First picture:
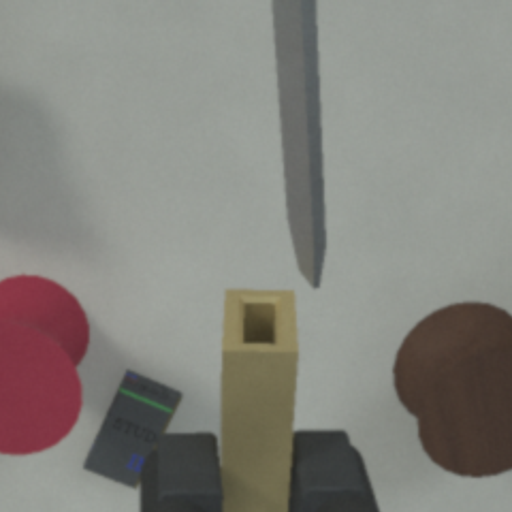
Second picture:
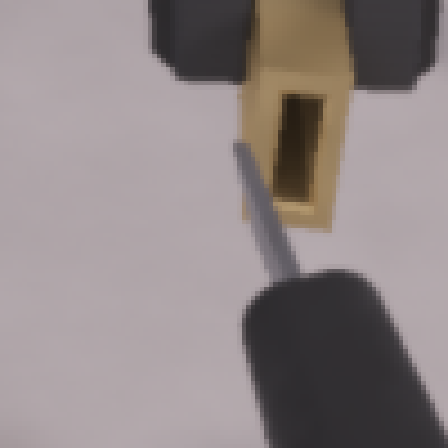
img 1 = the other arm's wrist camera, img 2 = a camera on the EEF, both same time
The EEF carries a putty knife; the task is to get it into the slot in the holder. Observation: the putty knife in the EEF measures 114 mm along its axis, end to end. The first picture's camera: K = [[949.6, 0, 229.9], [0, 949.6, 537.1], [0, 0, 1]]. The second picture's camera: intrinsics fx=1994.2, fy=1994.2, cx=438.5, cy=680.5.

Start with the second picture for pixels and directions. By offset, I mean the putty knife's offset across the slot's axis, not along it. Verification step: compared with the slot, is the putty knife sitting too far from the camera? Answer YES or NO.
NO
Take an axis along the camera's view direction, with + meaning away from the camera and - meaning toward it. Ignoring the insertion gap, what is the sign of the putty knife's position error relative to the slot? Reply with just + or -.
-
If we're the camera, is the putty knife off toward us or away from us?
toward us
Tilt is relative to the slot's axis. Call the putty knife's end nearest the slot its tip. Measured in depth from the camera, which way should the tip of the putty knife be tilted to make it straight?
Toward the camera
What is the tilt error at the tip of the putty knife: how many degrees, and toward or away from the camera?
2.6° away from the camera
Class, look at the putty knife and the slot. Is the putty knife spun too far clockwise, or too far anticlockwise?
anticlockwise
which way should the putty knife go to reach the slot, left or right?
right
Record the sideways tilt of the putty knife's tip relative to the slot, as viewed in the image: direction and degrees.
Left, 7.7°
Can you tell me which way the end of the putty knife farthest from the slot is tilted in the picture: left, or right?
Right
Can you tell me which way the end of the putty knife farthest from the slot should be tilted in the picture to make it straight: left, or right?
Left
